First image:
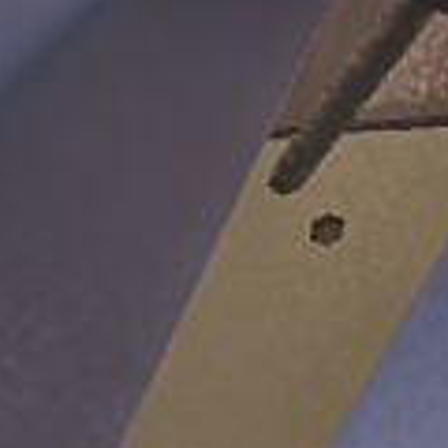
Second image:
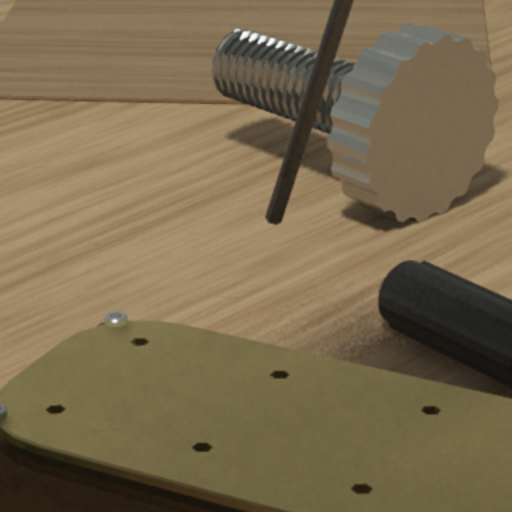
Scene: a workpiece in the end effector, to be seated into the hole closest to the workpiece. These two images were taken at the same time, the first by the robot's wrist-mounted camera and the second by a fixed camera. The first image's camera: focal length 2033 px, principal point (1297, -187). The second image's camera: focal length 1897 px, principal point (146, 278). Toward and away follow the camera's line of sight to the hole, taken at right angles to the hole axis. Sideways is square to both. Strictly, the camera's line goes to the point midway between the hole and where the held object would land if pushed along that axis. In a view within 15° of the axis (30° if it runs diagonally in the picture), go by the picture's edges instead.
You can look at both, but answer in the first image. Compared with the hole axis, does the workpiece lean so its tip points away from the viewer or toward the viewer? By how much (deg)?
away, 13°
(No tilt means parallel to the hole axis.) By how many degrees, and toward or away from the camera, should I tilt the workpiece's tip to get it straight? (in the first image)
13 degrees, toward the camera.
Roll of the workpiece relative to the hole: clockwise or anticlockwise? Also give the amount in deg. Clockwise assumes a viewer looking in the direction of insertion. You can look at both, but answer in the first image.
Can't tell exactly from this view: probably between 27° clockwise and 5° anticlockwise. A closer look or another angle would help.
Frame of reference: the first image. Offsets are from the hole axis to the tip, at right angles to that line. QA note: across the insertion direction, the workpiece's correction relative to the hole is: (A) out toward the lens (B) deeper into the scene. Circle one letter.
B
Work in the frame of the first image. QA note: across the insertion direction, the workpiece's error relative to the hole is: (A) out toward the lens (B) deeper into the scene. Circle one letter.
A
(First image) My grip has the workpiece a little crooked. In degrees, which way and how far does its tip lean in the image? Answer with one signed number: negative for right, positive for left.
14°
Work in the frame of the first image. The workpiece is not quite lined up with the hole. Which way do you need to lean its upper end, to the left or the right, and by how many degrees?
To the left, 14°
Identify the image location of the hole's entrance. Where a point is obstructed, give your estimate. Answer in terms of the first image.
(327, 229)
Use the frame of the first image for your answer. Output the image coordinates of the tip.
(284, 180)
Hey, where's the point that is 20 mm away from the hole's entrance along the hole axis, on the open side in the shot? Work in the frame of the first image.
(296, 169)
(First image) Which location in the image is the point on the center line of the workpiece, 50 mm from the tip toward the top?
(408, 14)
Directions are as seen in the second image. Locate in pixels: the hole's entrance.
(279, 374)
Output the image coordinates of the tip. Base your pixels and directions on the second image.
(273, 220)
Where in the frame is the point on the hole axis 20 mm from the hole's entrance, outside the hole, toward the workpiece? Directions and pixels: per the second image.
(280, 277)
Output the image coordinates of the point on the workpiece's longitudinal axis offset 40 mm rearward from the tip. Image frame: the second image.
(334, 28)
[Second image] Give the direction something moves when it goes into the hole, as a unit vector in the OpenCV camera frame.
[0.02, 0.91, 0.42]
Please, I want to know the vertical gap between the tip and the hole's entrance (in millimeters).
33.7 mm
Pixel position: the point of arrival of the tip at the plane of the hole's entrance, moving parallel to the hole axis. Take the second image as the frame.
(271, 389)
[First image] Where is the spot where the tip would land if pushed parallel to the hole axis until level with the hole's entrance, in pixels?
(338, 281)
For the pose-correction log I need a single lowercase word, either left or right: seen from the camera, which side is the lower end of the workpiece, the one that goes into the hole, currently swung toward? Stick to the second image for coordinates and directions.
left
